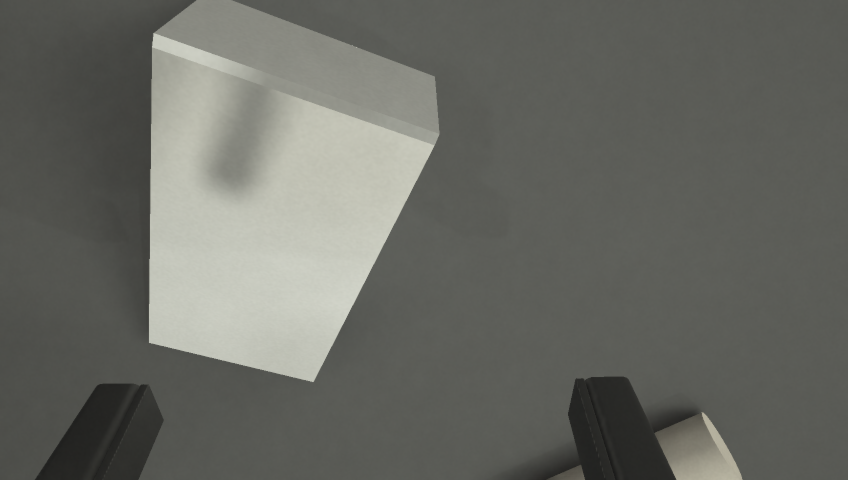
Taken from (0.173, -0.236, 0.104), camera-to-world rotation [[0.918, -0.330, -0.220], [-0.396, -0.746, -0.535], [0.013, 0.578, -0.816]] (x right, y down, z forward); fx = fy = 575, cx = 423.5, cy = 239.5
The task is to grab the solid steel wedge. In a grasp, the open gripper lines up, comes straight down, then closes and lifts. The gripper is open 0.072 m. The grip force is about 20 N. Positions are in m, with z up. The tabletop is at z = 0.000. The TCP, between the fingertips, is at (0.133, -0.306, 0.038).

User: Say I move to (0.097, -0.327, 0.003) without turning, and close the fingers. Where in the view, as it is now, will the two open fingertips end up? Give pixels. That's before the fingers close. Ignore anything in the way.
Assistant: (146, 376) and (427, 372)

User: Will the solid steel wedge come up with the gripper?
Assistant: No.
